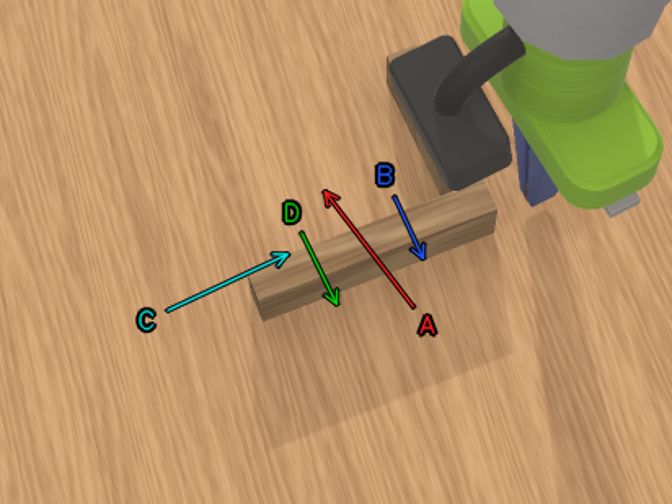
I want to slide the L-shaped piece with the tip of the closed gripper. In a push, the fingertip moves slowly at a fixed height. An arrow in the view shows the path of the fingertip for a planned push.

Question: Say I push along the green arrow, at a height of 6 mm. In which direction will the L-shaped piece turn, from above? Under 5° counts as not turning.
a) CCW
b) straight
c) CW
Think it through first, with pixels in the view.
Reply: The push goes from [301, 232] to [336, 304].
In the view, it goes mostly down.
The center of mass is at [397, 201]. Projected to the push's height, it's at [397, 208].
The push's line passes left of the center of mass.
Pushing down, left of the center of mass, turns it counterclockwise.
Answer: a
